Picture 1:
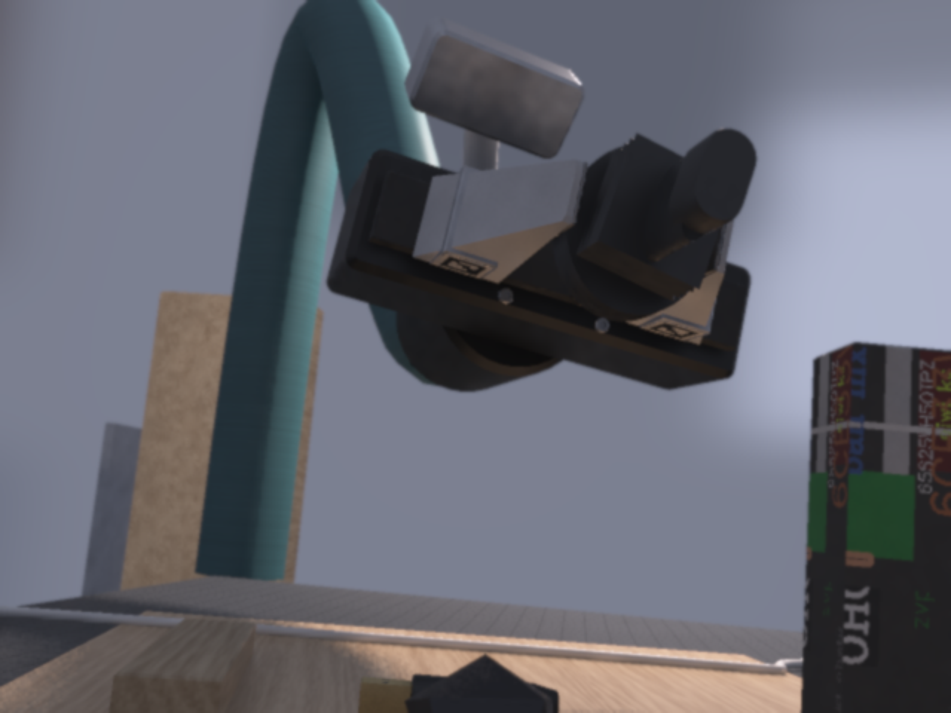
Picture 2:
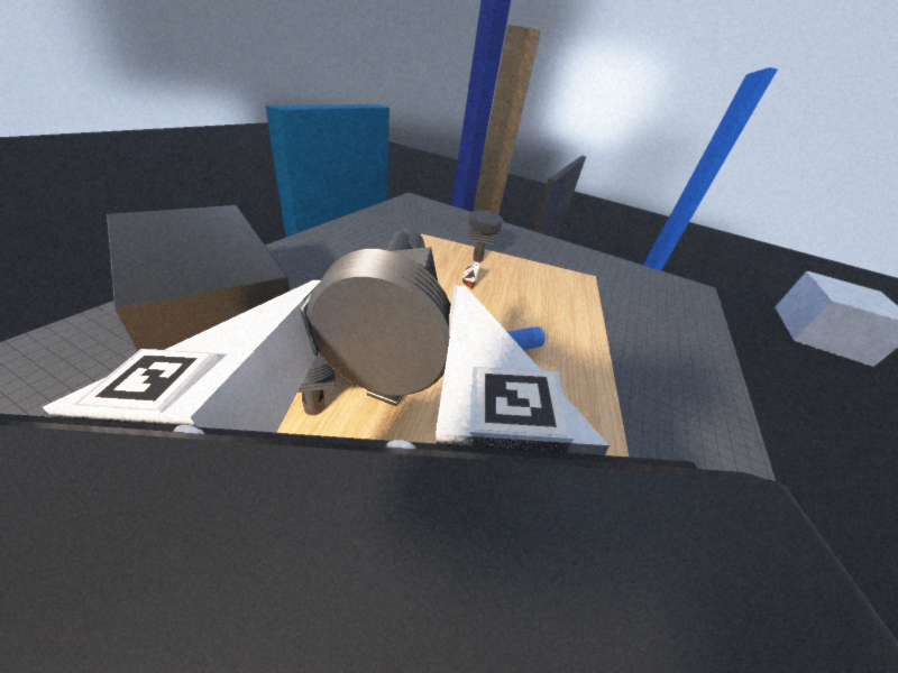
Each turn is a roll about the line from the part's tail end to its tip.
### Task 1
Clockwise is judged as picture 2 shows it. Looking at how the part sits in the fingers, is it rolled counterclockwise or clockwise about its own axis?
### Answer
counterclockwise
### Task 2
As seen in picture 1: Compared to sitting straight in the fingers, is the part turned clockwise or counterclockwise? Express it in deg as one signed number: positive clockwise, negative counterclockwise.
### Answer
8
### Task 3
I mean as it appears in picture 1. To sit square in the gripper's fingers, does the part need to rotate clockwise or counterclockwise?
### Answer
counterclockwise
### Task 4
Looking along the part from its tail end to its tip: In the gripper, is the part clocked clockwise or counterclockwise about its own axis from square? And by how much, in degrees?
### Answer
8° counterclockwise
